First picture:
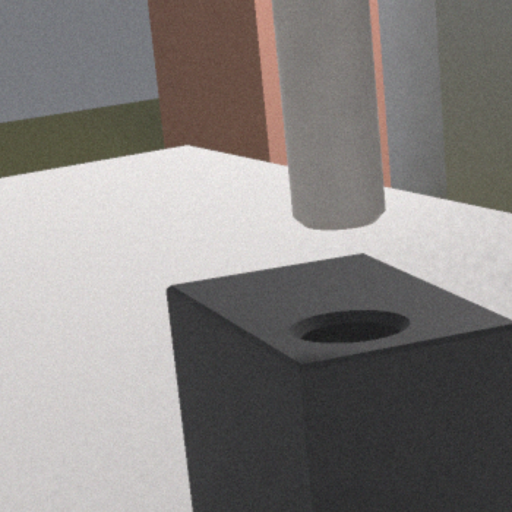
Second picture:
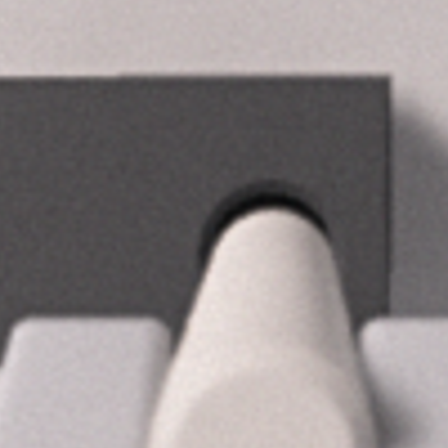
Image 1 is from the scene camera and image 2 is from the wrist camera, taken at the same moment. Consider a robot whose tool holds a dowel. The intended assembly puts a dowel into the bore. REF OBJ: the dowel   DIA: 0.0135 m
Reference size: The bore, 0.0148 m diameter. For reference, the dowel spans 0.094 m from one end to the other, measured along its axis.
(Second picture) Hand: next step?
It's lined up and straight, so slide it straight in.
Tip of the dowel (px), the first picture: [340, 222]
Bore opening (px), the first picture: [349, 326]
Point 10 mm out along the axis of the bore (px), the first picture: [344, 259]
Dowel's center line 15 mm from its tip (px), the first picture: [330, 117]
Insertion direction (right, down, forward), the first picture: [0.04, 0.92, 0.38]
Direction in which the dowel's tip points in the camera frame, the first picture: [0.05, 0.93, 0.37]
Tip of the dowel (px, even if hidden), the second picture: [273, 270]
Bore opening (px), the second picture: [271, 253]
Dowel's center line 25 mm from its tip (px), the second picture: [271, 300]
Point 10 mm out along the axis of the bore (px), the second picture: [272, 262]
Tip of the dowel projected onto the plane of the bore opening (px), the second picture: [272, 255]
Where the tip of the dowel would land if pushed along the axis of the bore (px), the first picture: [348, 326]
